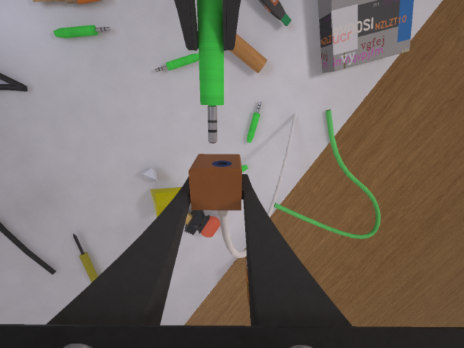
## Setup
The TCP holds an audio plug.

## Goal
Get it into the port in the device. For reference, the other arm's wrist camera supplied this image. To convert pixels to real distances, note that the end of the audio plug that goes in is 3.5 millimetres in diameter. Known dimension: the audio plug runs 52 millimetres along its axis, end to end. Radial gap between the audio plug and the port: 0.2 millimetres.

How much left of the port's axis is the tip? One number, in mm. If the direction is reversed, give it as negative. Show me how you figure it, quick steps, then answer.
Tip at [212, 142], port at [221, 163]
Gap along the axis ≈ 8.6 mm
Pushed straight in, it lands at [213, 163]
Its miss has a component of 8.6 px left
Scale that way ≈ 2.48 px/mm
Offset = 8.6 / 2.48 = 3.5 mm
Answer: +3.5
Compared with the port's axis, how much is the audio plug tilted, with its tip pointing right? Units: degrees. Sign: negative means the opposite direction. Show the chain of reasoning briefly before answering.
Tip at [212, 142]
30 mm back along its center line: [211, 55]
If it were straight, that would be at [210, 55]
The difference has a component of 1.1 px right
At about 2.96 px/mm, that's 1.1 / 2.96 = 0.4 mm
Its rear end leans asin(0.4 / 30) = 1° that way, so its tip points left
Answer: -1
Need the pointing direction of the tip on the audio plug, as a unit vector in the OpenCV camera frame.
[-0.02, 0.94, 0.35]
